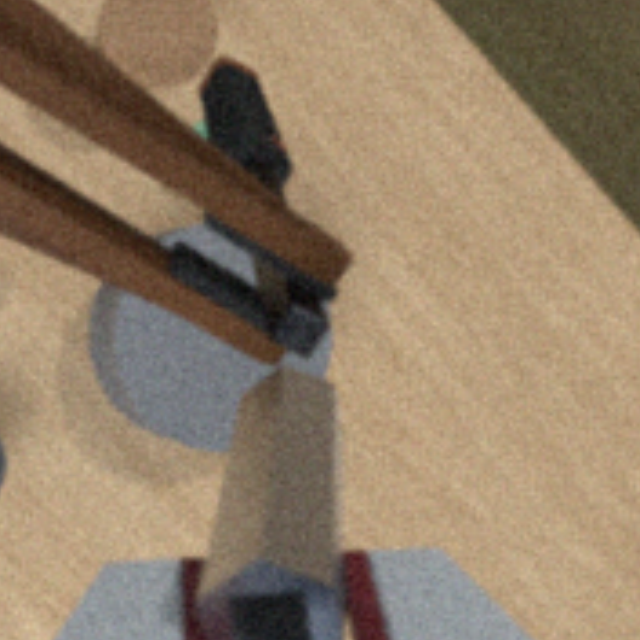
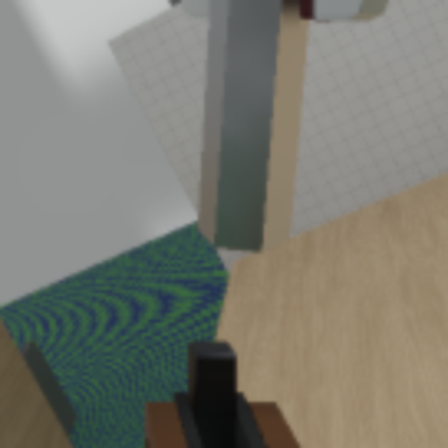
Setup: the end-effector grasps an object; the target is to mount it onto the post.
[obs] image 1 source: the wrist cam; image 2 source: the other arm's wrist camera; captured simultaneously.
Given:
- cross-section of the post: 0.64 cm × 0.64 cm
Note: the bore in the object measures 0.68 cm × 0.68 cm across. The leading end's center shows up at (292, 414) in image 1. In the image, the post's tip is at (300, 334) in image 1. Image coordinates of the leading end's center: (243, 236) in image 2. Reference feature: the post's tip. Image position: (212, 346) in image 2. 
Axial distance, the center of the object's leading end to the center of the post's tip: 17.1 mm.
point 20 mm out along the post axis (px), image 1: (321, 406)
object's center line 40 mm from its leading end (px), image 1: (274, 597)
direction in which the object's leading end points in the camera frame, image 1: [0.10, -0.18, 0.98]
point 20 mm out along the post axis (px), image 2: (215, 214)
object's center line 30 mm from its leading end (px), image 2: (257, 32)
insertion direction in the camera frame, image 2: [0.00, 0.99, 0.15]
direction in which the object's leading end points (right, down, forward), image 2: [-0.01, 0.94, 0.33]
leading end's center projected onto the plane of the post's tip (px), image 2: (240, 348)
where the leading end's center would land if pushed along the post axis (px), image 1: (277, 352)
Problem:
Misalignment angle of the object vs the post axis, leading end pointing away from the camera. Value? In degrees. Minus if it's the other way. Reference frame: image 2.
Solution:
+10
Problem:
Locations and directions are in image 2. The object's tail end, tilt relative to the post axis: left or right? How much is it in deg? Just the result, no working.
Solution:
right, 2°
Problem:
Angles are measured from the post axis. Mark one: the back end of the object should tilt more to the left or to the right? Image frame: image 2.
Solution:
left
